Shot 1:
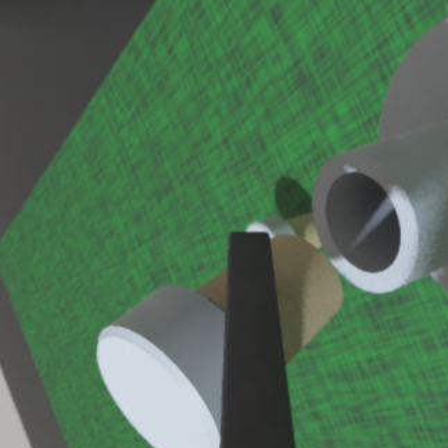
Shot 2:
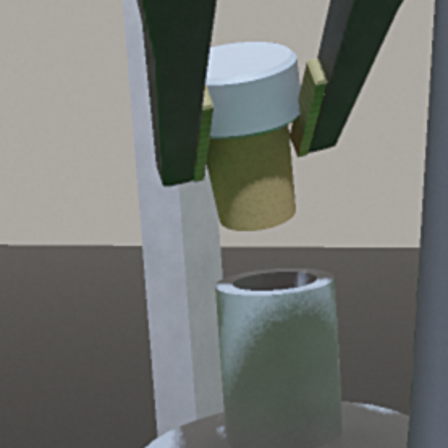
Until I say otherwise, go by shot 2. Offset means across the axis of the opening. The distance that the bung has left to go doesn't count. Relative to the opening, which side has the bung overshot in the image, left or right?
Left

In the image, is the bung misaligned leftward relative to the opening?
Yes

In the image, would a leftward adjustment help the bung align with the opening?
No

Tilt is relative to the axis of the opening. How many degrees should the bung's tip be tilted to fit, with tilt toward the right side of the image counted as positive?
-4°

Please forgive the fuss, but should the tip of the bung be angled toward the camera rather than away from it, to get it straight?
Yes

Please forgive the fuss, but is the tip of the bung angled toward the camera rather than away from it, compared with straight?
No

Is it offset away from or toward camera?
Toward

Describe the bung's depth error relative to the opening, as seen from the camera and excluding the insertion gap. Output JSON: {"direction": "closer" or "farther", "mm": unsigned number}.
{"direction": "closer", "mm": 3.7}
